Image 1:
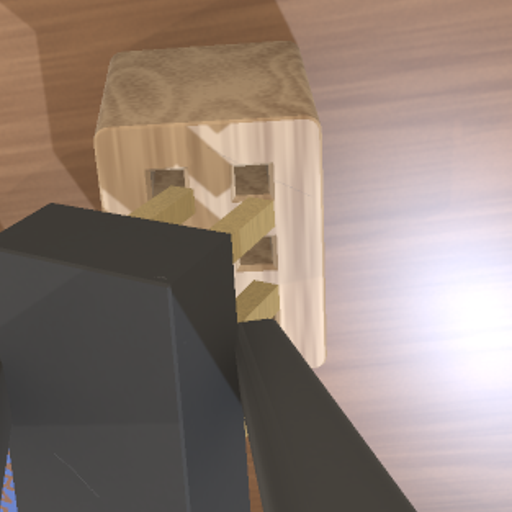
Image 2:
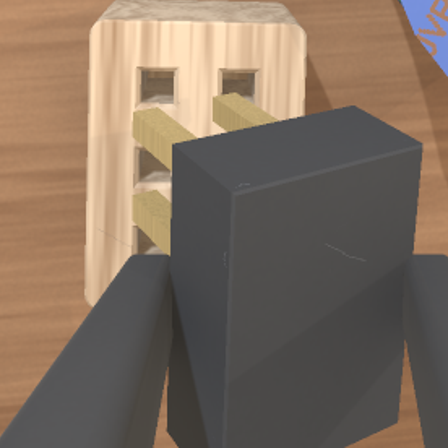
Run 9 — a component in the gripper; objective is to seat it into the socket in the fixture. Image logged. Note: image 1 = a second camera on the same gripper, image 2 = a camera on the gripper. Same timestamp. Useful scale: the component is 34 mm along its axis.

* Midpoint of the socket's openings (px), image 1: (215, 255)
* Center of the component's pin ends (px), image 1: (227, 286)
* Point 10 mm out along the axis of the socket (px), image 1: (216, 297)
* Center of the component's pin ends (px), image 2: (183, 194)
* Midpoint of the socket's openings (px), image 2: (195, 168)
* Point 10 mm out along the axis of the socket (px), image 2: (195, 189)
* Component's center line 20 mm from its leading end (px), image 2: (259, 262)
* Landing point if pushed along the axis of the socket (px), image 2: (184, 175)
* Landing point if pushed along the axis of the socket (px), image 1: (225, 248)

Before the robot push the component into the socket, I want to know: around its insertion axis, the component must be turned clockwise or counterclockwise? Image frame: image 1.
Clockwise

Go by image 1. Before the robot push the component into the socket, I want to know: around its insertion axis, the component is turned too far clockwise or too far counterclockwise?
Too far counterclockwise

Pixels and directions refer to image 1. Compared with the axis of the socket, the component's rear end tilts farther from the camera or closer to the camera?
Closer

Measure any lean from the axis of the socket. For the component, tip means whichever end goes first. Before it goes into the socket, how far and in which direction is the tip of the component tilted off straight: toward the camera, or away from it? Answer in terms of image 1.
8° away from the camera

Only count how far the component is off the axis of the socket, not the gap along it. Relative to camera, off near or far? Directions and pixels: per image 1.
Near

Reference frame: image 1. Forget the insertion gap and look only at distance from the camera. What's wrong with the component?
Too close to the camera.

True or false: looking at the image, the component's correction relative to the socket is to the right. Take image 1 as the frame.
False

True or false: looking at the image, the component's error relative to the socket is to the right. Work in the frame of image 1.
True
